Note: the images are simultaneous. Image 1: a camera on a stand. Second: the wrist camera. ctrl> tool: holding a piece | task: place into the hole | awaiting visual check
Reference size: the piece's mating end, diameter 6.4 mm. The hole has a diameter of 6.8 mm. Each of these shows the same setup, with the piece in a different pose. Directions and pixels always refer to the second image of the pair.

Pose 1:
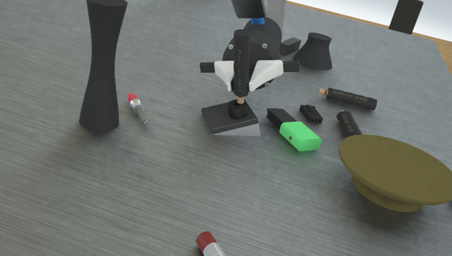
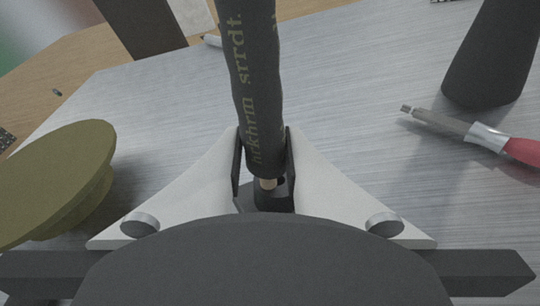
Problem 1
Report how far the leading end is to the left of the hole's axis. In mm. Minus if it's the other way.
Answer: 3.0
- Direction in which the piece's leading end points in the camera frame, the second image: [0.10, 0.78, 0.62]

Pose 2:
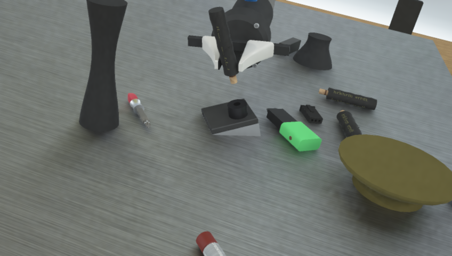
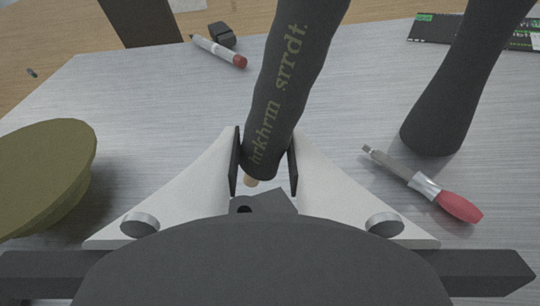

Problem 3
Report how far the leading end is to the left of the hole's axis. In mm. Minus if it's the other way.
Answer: -0.9

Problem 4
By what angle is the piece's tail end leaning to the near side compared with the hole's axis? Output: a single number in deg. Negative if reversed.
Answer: 0
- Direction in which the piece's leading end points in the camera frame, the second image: [-0.26, 0.72, 0.64]

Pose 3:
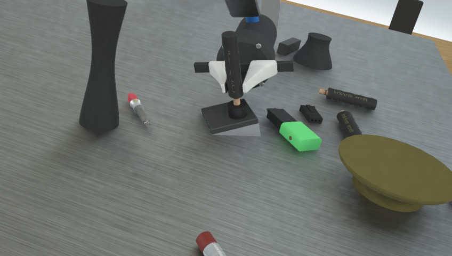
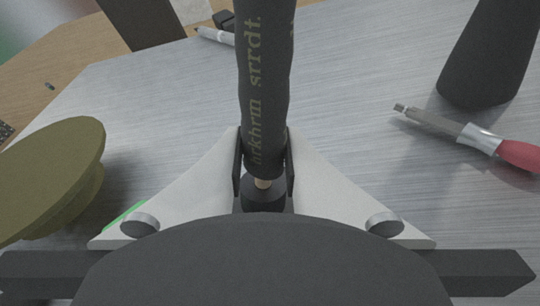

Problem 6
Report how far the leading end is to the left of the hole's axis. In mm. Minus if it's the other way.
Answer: 0.0

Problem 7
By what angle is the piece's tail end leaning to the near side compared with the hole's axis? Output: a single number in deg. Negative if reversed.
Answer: 0
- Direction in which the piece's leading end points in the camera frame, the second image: [-0.01, 0.76, 0.65]

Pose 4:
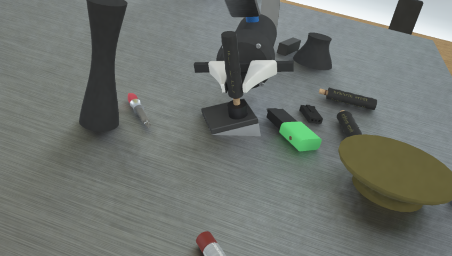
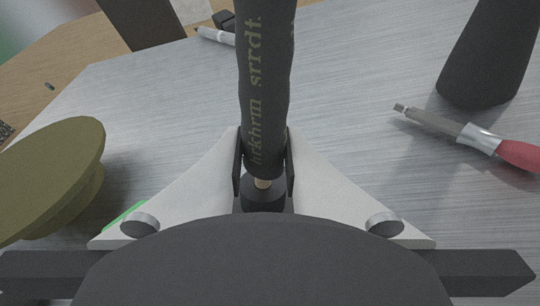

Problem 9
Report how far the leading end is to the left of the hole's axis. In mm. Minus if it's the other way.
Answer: 0.0

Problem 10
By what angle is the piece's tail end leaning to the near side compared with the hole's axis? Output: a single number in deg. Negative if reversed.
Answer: 0
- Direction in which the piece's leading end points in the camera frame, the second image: [-0.01, 0.76, 0.65]
